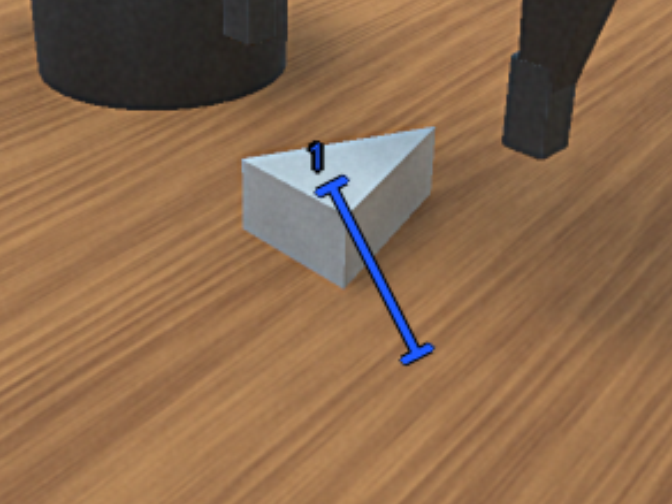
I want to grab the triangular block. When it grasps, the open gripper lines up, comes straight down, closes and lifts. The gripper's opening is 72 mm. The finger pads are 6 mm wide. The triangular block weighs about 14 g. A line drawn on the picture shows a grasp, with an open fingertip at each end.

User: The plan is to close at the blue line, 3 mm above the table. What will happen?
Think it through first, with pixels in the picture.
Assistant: Open fingertips: (331, 186) and (416, 354)
Way in: clear.
The fingers overlap it by 16 mm from their tips.
Width at the pads: 25 mm
Once gripped, the pads press on it about 20° from head-on.
Weight: about 14 g
Center of mass: (342, 200), 3 mm horizontally from the middle of where it's gripped
The pads can hold that.
Answer: It's held firmly, and lifts cleanly.
